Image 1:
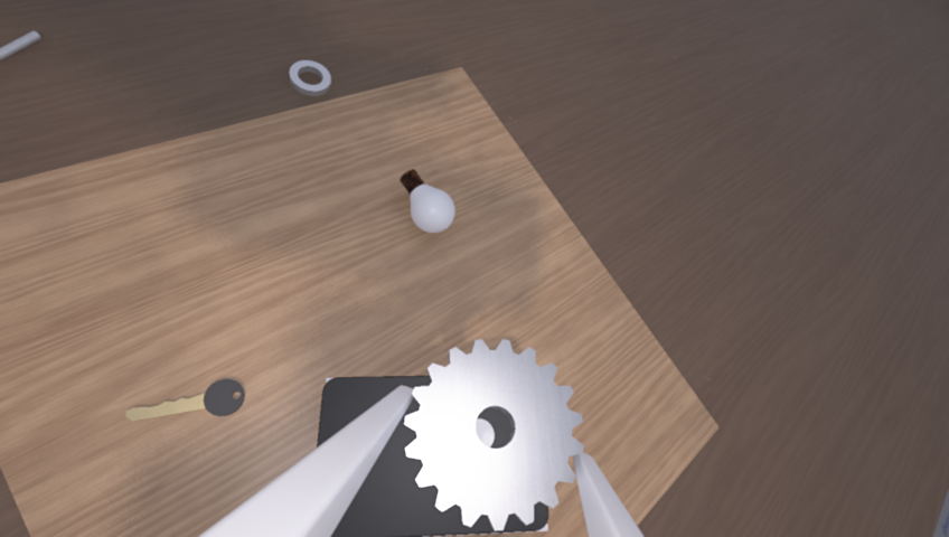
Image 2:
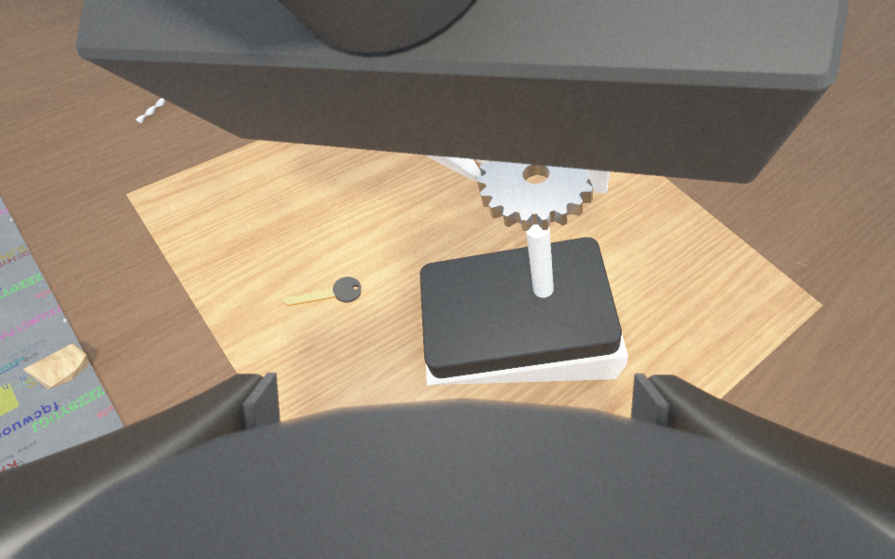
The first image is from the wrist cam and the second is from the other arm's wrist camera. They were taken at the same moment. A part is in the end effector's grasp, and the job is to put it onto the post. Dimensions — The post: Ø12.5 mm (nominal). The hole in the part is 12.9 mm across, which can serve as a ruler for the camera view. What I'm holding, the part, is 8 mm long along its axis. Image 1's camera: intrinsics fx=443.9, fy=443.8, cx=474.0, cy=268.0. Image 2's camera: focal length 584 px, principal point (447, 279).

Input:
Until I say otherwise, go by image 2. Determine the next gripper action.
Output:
Move the part 1.5 mm to the left and 0.5 mm toward the viewer. Then push it straight on.

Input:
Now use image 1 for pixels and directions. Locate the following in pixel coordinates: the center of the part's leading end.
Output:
(492, 428)

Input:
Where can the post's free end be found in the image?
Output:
(478, 435)

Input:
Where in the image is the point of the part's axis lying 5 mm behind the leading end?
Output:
(494, 427)

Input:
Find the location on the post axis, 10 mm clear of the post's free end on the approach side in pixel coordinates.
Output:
(480, 433)

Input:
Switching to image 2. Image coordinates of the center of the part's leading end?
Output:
(536, 185)

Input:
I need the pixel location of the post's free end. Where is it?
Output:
(537, 228)

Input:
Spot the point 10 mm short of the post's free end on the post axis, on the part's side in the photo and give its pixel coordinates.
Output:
(536, 216)

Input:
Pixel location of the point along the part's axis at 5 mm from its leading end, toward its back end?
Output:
(536, 178)

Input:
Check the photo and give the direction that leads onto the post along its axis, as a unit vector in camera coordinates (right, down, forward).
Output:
[0.18, 0.53, 0.83]

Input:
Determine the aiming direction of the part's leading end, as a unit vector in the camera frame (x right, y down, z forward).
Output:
[0.18, 0.53, 0.83]

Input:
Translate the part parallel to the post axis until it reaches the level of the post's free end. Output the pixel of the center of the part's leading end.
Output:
(540, 227)

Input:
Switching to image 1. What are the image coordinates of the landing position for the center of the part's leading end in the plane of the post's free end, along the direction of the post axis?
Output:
(482, 433)

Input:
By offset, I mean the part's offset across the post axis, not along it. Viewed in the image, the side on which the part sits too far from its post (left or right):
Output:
Right

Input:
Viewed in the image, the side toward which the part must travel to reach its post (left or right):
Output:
Left
